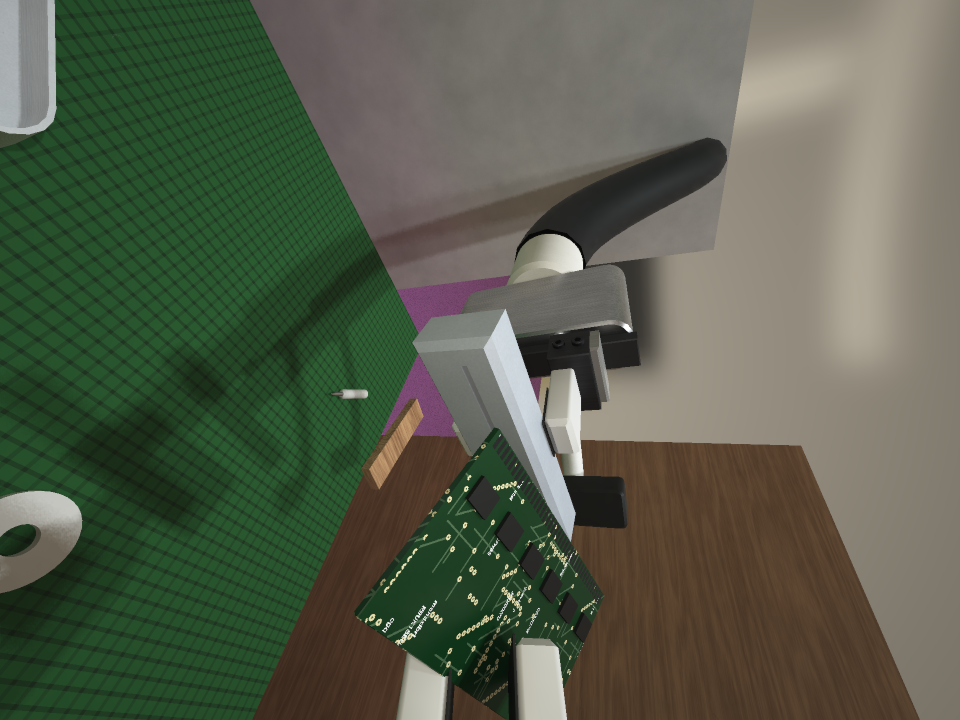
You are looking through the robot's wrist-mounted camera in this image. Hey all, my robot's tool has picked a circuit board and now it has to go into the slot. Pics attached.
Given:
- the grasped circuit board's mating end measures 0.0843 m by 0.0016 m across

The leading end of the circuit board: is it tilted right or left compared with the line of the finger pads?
right

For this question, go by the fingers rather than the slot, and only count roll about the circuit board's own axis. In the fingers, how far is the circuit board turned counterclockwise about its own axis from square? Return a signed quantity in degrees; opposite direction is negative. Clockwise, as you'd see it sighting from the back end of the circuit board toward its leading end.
33

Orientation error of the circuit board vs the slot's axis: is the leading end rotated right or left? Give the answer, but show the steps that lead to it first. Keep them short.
Leading end at (560,527)
30 mm back along its center line: (500,635)
If it were straight, that would be at (535,654)
The difference has a component of 37.6 px left
At about 4.53 px/mm, that's 37.6 / 4.53 = 8.3 mm
Its back end leans asin(8.3 / 30) = 16° that way, so its leading end points right
Final answer: right

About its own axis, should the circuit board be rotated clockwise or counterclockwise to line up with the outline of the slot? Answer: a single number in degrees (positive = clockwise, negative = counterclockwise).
7

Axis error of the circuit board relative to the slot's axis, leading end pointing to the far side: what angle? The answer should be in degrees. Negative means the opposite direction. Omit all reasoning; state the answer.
-10

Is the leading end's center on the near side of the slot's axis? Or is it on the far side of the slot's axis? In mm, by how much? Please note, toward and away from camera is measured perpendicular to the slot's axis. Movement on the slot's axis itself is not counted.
near side, 10.6 mm

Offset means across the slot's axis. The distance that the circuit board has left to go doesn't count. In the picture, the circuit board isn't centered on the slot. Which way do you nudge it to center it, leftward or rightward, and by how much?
Leftward, 21.8 mm

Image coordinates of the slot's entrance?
(505,457)

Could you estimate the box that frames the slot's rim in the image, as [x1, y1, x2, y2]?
[462, 369, 536, 519]

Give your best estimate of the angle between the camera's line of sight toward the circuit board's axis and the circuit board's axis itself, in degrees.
74°

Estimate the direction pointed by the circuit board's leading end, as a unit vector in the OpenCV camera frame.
[0.58, -0.65, 0.48]

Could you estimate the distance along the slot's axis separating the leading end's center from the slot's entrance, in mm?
22.8 mm

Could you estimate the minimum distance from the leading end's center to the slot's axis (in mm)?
24.2 mm

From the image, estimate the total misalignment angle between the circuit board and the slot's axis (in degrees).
19°
